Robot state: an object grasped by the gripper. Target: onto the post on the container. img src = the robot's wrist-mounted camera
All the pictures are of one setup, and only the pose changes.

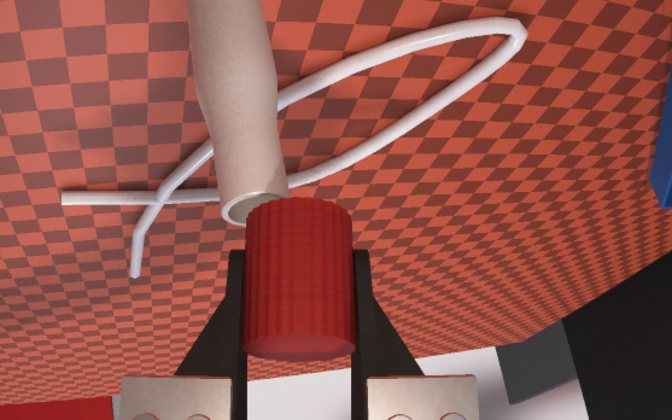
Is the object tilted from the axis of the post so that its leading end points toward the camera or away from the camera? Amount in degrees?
away, 1 deg
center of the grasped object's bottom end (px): (299, 221)
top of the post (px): (256, 210)
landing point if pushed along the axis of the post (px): (295, 203)

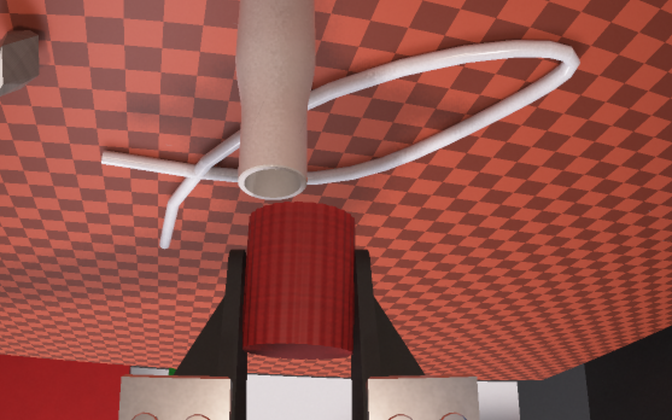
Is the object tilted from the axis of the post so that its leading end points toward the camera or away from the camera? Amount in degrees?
toward, 6 deg
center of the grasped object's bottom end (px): (302, 221)
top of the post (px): (272, 184)
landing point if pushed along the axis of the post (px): (302, 181)

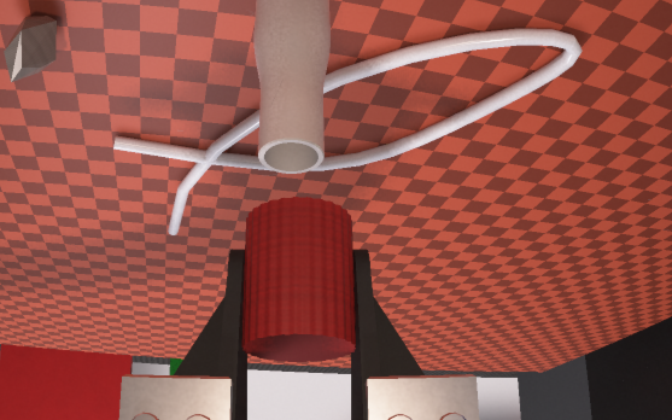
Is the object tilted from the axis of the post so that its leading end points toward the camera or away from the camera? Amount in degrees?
0 deg
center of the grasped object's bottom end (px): (299, 221)
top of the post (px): (291, 157)
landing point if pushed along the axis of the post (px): (299, 150)

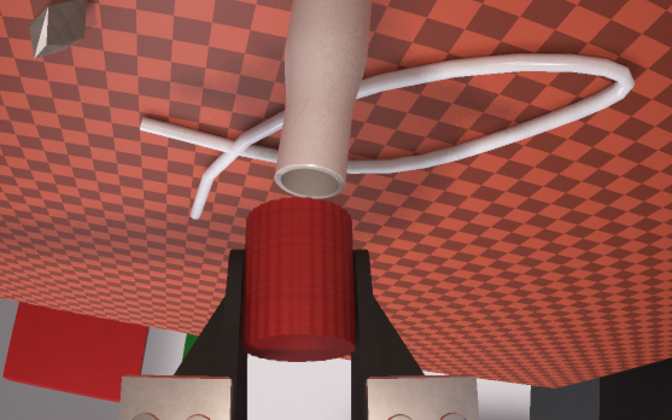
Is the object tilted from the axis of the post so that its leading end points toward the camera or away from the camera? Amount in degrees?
away, 2 deg
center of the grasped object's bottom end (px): (299, 221)
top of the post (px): (309, 183)
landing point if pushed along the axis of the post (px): (303, 187)

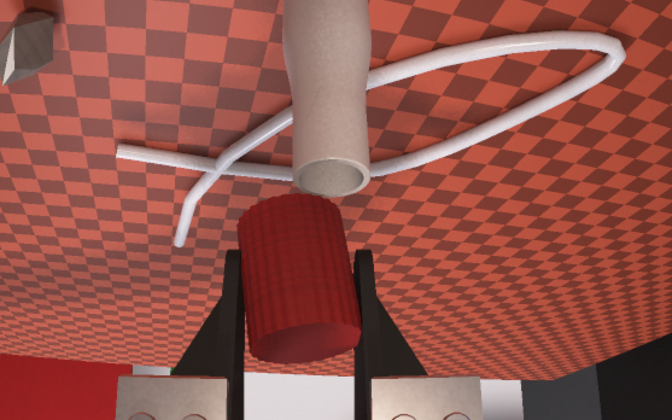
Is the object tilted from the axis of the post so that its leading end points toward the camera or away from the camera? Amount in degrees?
away, 5 deg
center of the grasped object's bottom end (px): (289, 223)
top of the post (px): (331, 179)
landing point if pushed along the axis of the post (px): (289, 212)

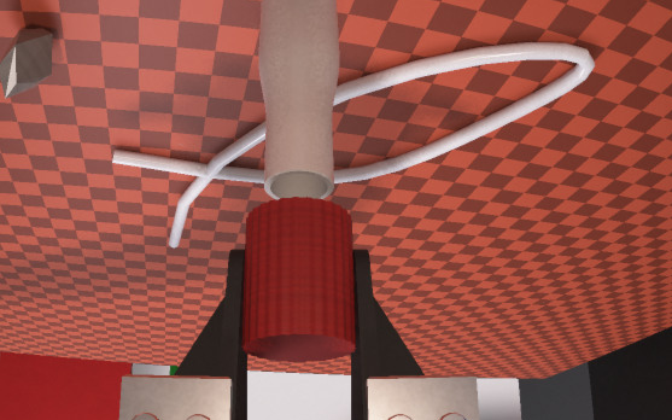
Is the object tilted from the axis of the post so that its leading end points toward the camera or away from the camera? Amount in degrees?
0 deg
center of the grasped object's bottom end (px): (299, 221)
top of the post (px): (299, 188)
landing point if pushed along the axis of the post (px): (299, 188)

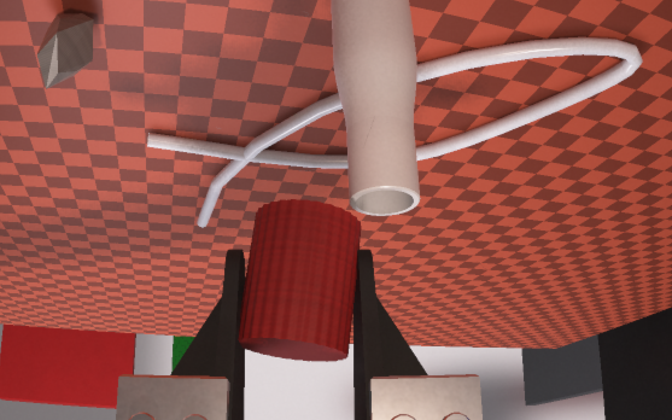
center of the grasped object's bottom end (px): (308, 221)
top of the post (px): (384, 202)
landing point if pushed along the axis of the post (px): (308, 203)

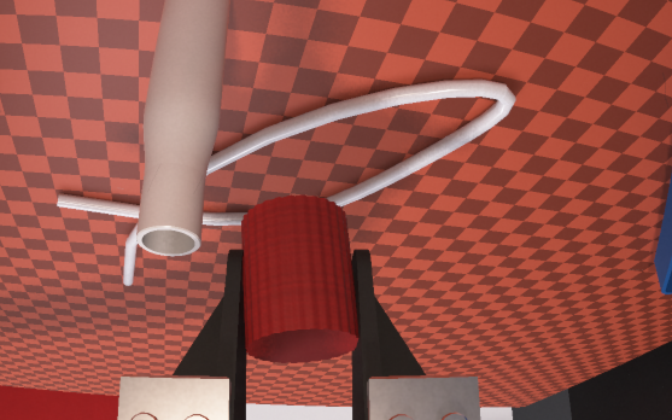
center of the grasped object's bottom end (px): (293, 222)
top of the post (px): (168, 242)
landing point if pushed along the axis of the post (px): (293, 218)
